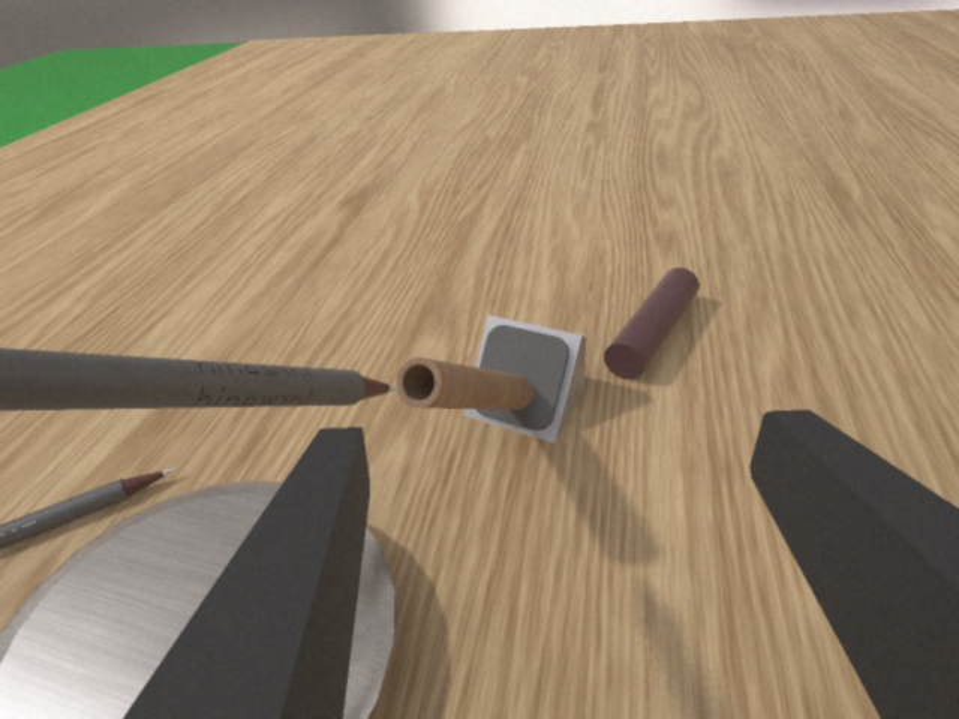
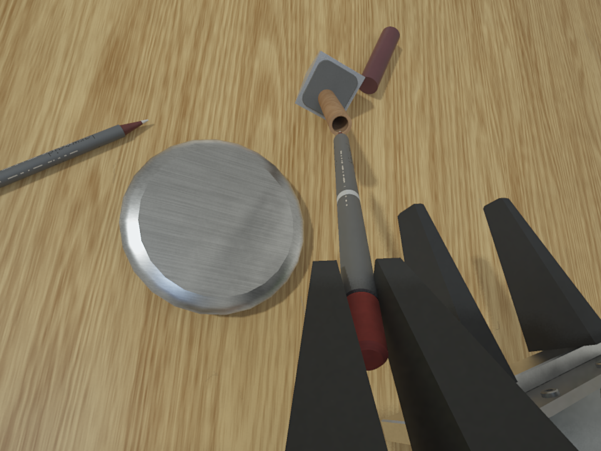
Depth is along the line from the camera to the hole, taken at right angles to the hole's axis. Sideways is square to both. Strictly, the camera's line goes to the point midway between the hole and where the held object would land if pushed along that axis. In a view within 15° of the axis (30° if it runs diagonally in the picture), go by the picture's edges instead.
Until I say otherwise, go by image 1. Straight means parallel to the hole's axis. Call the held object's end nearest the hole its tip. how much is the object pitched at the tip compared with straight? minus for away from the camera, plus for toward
+6°
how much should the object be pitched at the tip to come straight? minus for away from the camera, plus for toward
-6°
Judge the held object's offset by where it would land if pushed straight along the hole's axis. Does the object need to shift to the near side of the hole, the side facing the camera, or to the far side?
near
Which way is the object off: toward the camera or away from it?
Away from the camera, 1 mm.
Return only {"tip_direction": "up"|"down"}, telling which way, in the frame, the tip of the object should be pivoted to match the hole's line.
{"tip_direction": "down"}
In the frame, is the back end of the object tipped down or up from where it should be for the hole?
down
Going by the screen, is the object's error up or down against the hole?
The error is down on the screen.
